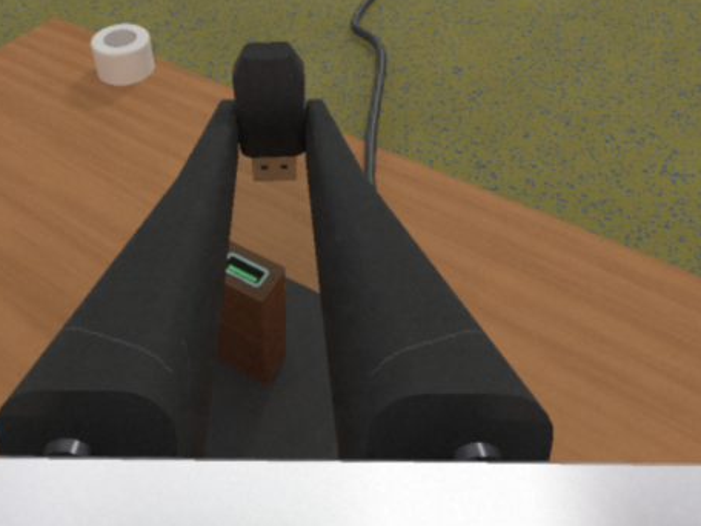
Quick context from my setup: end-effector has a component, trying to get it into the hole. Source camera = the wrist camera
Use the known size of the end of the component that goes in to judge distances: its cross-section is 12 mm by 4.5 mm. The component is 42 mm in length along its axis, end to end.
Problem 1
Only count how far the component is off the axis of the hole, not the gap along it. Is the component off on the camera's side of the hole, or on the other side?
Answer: the other side
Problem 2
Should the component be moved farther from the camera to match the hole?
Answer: No
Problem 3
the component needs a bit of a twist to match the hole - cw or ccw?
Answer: cw
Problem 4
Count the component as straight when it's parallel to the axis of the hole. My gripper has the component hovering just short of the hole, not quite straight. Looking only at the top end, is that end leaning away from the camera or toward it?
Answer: Toward the camera.
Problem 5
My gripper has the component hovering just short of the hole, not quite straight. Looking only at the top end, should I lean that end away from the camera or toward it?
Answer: Away from the camera.
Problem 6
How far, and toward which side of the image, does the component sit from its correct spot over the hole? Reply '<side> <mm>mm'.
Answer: right 10.2mm
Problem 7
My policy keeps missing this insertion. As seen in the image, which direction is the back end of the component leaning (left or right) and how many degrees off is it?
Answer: Left, 2 degrees
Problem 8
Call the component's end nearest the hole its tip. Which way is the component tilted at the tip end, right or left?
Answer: Right
